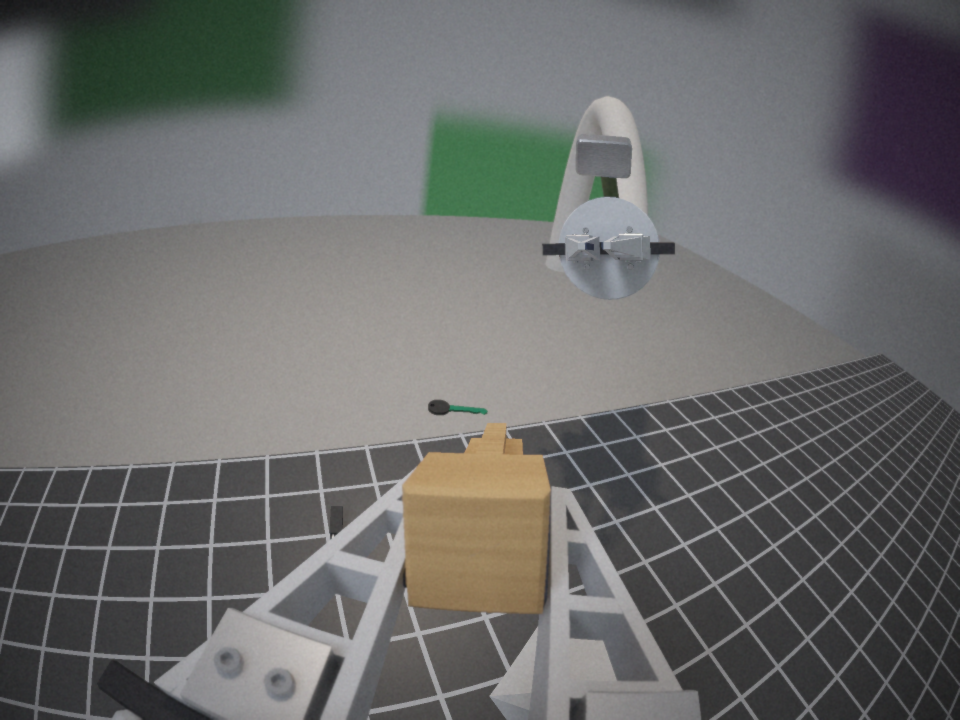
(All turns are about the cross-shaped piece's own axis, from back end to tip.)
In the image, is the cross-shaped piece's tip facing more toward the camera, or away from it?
away

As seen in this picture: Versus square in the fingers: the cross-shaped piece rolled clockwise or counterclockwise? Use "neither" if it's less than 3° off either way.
counterclockwise

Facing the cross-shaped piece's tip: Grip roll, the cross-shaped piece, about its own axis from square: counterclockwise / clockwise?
clockwise
